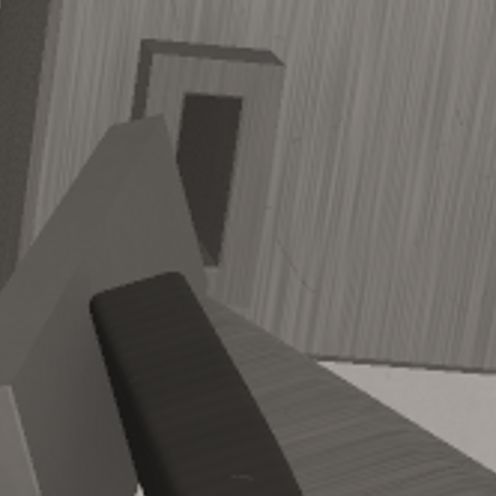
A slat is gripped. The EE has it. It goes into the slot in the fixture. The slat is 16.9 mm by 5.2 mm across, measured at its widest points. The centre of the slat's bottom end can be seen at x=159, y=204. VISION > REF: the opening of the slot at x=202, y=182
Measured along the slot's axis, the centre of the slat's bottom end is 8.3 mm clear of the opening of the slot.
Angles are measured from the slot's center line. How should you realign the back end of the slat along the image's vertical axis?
Tilt it down
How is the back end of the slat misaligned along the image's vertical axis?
Tilted up
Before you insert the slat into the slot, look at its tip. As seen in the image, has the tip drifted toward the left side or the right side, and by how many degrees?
The right side, 17.5 degrees
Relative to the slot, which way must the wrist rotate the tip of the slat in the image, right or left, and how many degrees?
Left, 17.5 degrees
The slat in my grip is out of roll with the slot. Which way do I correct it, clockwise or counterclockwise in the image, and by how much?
Clockwise, by 22.4°.
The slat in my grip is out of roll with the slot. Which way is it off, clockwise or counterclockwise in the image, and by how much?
Counterclockwise, by 22.4°.
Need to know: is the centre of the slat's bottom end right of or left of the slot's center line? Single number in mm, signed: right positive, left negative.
-5.8
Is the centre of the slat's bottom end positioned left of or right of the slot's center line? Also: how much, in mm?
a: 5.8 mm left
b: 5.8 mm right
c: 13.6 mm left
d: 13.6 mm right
a
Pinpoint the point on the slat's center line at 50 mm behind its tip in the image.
x=75, y=380
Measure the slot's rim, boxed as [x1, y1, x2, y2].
[161, 94, 243, 269]
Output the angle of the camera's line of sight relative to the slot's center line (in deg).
20.7°
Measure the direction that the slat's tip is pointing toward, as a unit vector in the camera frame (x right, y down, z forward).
[0.24, -0.16, 0.96]
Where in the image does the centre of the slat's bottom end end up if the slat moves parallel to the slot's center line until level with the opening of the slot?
x=144, y=178
